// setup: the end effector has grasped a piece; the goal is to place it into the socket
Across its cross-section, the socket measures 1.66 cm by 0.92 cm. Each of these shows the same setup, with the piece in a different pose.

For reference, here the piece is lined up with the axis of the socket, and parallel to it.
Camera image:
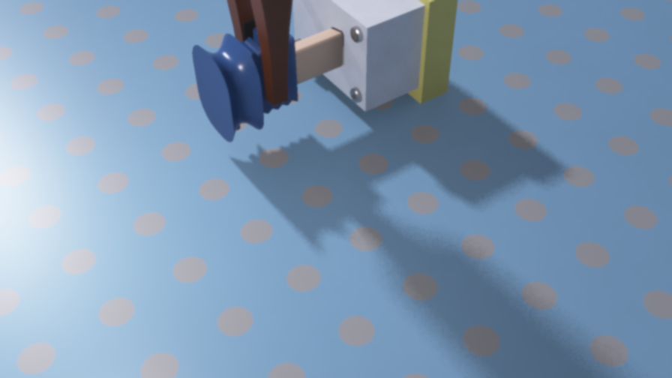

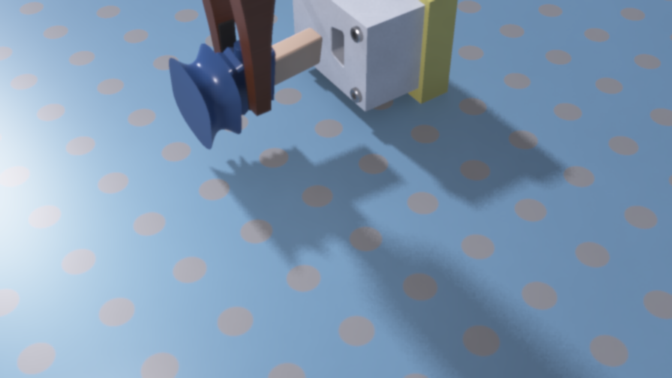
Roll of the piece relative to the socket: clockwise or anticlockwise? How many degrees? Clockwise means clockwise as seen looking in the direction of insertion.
clockwise, 16°
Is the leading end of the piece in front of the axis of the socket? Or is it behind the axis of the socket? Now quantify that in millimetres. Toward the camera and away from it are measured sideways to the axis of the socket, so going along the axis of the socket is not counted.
in front, 3 mm
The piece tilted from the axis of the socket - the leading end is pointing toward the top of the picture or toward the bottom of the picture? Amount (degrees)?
up, 4°
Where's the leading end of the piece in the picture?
(315, 43)
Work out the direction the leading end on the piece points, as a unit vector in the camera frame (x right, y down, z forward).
[0.81, -0.47, 0.36]

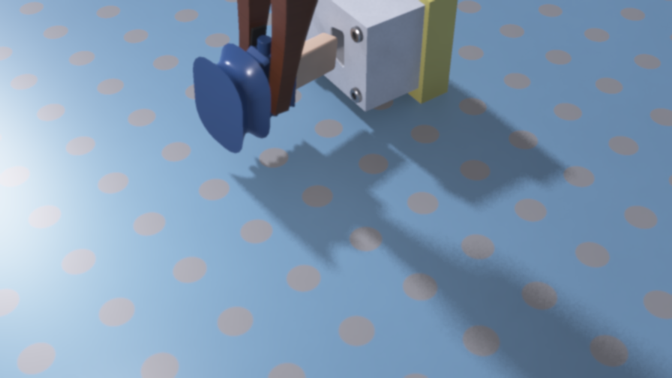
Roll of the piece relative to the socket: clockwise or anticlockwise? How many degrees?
clockwise, 5°
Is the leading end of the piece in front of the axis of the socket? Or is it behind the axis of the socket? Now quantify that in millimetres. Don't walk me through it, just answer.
behind, 2 mm
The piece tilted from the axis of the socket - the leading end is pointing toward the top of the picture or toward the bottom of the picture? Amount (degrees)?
up, 4°
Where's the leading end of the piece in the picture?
(329, 49)
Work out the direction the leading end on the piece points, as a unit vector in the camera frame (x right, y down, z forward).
[0.72, -0.47, 0.51]

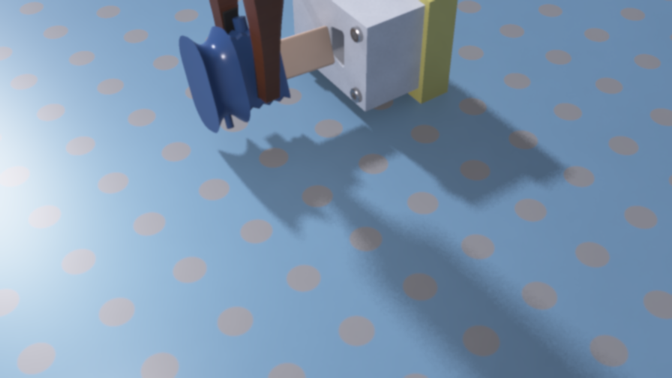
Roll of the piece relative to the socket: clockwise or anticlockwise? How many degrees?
anticlockwise, 24°
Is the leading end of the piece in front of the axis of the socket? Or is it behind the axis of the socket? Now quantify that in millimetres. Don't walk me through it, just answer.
behind, 4 mm
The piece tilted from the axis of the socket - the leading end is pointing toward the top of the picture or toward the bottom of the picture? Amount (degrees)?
down, 3°
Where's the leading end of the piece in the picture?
(326, 43)
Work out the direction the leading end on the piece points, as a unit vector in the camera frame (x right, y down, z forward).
[0.86, -0.35, 0.37]

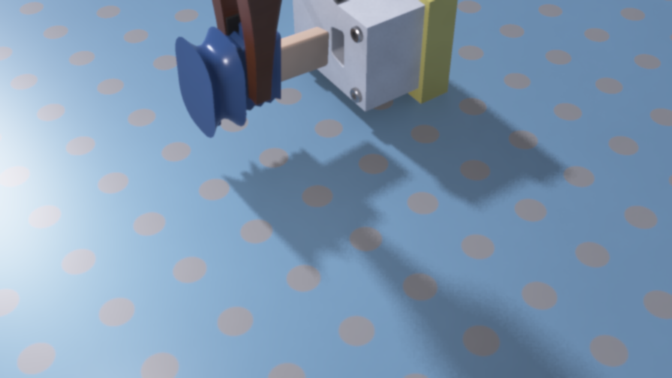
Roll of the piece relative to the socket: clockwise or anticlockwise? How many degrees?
clockwise, 2°
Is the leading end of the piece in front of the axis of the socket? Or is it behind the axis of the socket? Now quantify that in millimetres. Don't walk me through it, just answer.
in front, 2 mm
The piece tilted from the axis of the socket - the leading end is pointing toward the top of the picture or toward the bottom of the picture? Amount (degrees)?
down, 2°
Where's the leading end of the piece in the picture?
(322, 44)
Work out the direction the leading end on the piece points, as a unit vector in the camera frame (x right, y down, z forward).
[0.82, -0.37, 0.43]

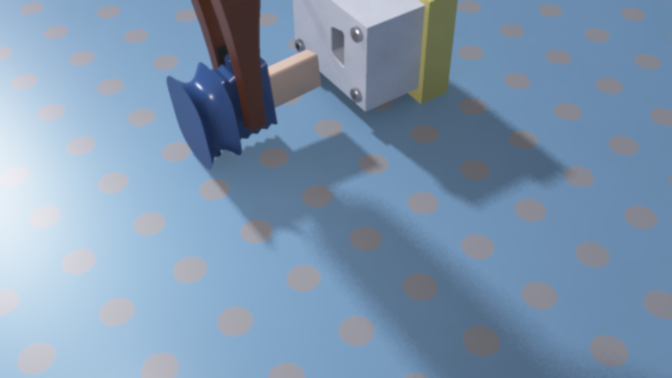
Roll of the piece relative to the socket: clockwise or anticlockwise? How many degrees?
anticlockwise, 2°
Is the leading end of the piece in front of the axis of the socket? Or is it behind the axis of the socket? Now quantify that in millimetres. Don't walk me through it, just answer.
behind, 3 mm
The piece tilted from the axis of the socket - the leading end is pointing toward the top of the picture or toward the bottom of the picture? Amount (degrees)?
up, 3°
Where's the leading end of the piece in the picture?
(313, 65)
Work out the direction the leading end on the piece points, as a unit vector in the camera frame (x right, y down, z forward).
[0.82, -0.44, 0.36]
